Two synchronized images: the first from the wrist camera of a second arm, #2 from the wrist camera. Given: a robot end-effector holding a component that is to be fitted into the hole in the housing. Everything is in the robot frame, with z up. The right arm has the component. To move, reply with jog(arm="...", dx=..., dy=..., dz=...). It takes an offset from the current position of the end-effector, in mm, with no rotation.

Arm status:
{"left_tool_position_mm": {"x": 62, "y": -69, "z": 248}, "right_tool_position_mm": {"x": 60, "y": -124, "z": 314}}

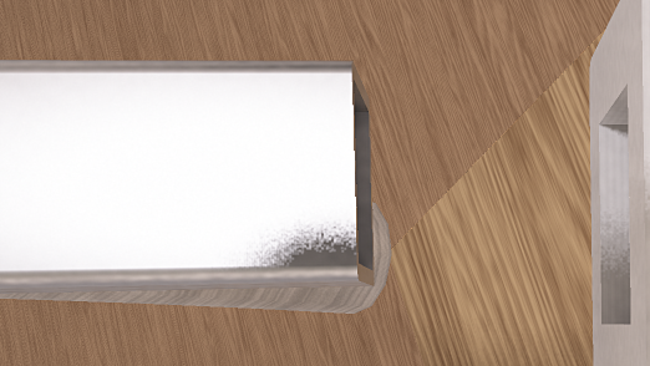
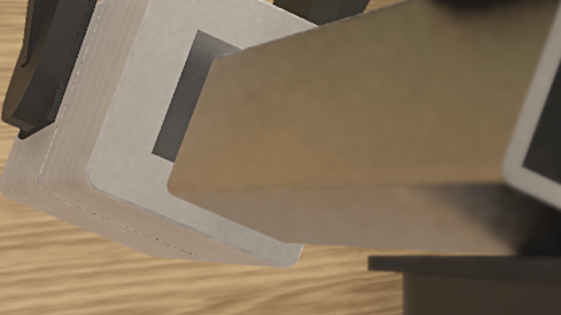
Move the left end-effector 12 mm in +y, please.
jog(arm="left", dx=0, dy=12, dz=0)
